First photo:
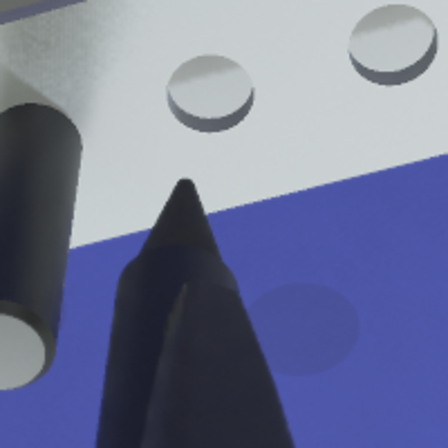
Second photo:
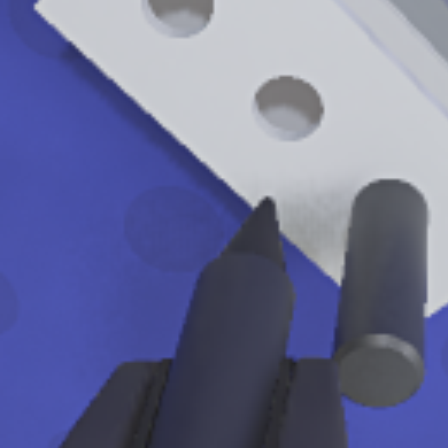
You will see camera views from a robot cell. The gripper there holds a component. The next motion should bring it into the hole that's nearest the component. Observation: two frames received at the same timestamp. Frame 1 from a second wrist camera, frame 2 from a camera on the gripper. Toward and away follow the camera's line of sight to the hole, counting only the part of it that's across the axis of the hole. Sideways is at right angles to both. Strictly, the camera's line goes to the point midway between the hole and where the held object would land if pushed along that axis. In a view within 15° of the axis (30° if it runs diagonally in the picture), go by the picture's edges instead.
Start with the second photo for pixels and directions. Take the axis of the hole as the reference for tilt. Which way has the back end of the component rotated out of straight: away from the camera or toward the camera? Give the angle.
Away from the camera, 2°
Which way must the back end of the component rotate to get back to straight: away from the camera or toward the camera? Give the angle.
Toward the camera, 2°
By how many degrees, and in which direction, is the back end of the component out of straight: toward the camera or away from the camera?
2°, away from the camera
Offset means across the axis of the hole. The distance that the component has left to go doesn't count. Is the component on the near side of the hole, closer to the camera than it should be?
No
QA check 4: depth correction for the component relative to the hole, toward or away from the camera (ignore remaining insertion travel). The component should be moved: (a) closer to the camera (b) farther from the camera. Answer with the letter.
a
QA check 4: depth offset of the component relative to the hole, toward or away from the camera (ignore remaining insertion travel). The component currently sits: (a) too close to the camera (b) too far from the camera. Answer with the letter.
b
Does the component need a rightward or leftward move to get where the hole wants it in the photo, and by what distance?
Leftward, 1.1 mm
